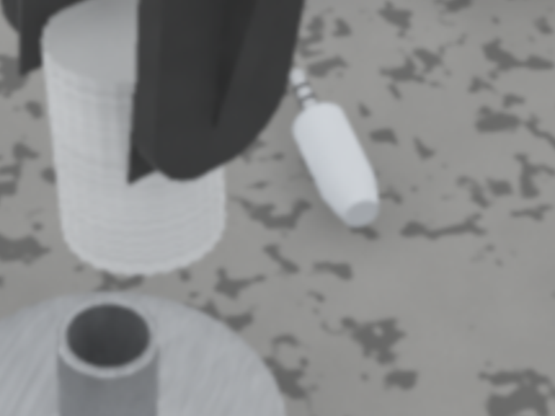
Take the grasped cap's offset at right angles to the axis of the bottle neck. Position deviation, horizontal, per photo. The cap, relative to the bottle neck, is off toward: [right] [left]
Right
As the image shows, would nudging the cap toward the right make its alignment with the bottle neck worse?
Yes
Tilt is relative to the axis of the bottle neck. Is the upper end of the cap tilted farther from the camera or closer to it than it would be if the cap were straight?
farther
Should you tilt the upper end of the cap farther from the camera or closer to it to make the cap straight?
closer
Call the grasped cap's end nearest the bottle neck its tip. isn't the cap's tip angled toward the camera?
yes
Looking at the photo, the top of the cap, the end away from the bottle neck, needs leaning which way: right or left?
right
